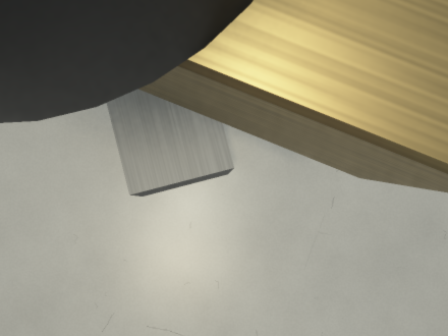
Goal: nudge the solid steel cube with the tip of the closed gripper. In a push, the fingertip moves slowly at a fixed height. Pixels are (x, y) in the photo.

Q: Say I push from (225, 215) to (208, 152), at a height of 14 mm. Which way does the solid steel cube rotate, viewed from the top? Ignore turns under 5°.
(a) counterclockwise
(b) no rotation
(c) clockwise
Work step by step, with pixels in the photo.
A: In the photo, it goes mostly up.
The center of mass is at (171, 137).
The push's line passes right of the center of mass.
Pushing up, right of the center of mass, turns it counterclockwise.
Answer: a
